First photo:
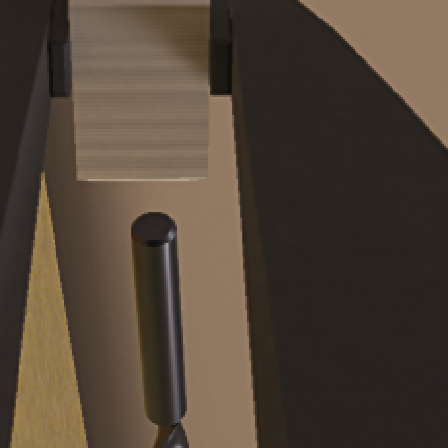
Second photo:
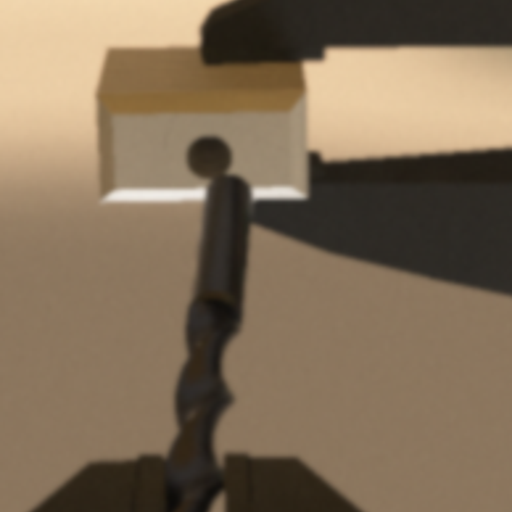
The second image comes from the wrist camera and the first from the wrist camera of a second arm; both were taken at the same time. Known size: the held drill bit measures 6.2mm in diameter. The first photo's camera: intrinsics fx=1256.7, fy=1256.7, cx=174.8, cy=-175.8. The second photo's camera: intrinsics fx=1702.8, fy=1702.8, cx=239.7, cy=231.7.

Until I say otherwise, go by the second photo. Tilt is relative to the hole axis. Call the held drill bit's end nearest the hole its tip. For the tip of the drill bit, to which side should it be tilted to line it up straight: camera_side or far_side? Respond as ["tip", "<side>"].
["tip", "far_side"]
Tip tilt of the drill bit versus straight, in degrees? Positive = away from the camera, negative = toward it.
-2°
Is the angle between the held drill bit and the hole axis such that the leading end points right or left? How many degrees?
Right, 2°
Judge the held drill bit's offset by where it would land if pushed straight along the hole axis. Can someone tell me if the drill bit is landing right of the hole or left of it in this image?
It's landing right of it.
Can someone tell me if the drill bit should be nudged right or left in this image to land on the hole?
It should be nudged left.
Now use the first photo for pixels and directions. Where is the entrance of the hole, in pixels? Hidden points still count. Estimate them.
(151, 122)
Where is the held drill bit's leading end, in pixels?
(153, 225)
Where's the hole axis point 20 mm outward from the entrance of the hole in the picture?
(153, 240)
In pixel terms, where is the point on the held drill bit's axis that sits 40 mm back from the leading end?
(167, 426)
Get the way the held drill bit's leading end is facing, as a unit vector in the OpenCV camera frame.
[-0.04, -0.89, -0.46]
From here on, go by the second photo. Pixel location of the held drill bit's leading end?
(229, 194)
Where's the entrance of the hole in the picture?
(209, 157)
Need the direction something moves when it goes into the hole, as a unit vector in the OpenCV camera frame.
[-0.01, -0.36, 0.93]
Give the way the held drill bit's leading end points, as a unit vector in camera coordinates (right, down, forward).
[0.04, -0.39, 0.92]
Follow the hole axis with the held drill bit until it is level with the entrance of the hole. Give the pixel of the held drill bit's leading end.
(229, 157)
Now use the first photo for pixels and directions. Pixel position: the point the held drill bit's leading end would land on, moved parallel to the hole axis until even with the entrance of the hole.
(151, 135)
